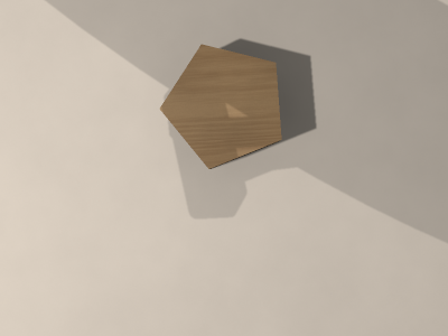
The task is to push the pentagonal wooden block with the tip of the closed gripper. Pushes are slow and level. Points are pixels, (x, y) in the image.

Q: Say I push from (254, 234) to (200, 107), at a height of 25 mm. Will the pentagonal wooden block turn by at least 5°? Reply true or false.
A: true
